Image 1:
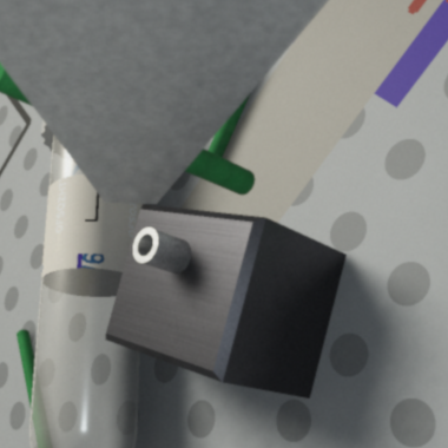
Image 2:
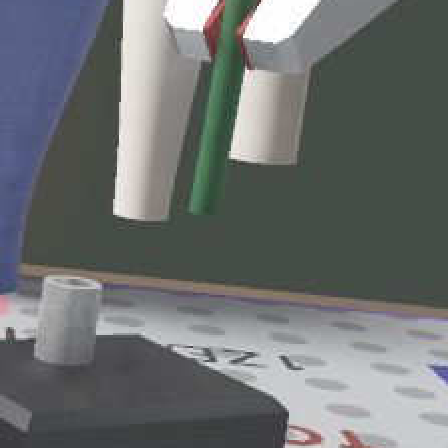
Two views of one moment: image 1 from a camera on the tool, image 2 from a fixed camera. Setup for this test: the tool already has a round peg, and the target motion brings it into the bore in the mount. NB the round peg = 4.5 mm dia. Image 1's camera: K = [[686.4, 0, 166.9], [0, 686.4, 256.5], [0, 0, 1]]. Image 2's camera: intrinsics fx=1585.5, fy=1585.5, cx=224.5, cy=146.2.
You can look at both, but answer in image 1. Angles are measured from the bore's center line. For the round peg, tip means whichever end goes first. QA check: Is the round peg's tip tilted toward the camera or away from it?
The tip is tilted 1.5° away from the camera.

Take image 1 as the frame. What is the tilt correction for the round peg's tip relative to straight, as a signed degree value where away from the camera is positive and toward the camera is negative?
-1.5°

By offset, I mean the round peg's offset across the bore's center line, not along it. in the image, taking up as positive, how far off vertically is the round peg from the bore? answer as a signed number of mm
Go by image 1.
+17.8 mm

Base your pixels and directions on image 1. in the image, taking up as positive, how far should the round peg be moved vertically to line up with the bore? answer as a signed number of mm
-17.8 mm

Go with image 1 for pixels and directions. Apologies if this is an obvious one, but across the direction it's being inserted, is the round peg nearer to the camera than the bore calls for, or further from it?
nearer

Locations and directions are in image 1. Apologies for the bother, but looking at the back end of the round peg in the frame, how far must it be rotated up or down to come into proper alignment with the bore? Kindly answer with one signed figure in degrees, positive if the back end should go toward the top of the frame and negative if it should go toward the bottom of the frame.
+1.7°
